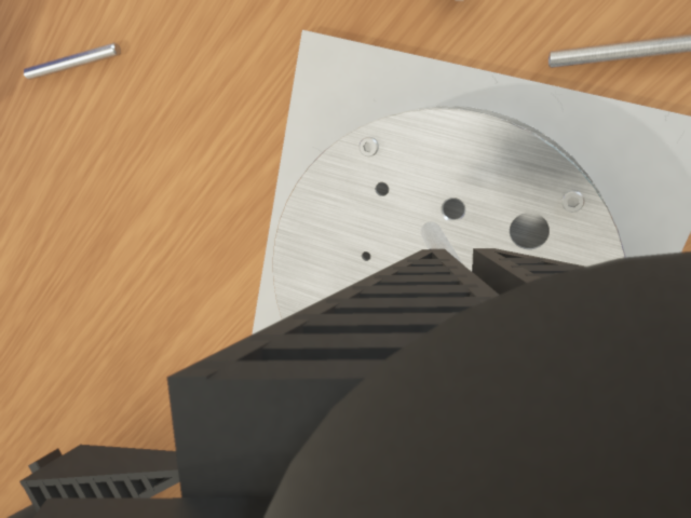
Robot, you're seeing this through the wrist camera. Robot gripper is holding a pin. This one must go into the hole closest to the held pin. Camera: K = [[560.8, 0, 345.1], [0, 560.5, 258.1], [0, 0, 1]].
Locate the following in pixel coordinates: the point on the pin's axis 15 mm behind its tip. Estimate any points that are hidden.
(438, 245)
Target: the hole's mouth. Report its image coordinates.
(453, 209)
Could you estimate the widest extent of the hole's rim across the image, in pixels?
22 px
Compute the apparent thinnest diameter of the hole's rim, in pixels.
21 px
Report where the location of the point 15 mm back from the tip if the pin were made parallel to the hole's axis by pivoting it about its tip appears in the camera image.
(419, 245)
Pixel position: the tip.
(430, 231)
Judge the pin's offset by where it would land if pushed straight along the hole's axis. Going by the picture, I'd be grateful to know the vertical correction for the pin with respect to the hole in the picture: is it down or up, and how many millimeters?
Down, 3.2 mm
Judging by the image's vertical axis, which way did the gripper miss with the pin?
Up
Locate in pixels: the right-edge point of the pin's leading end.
(438, 231)
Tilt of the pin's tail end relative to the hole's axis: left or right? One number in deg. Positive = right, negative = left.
+18
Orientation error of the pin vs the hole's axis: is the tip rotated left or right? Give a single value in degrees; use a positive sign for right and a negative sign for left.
-18
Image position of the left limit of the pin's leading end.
(422, 231)
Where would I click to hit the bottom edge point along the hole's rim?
(452, 220)
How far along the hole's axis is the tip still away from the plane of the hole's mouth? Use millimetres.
Hard to tell when looking along the axis: roughly 37 to 58 mm. A side view would settle it.
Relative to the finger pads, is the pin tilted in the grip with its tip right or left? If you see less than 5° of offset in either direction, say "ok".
ok
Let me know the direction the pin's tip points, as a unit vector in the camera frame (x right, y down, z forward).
[0.02, -0.29, 0.96]
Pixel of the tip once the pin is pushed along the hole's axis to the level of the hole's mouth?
(453, 200)
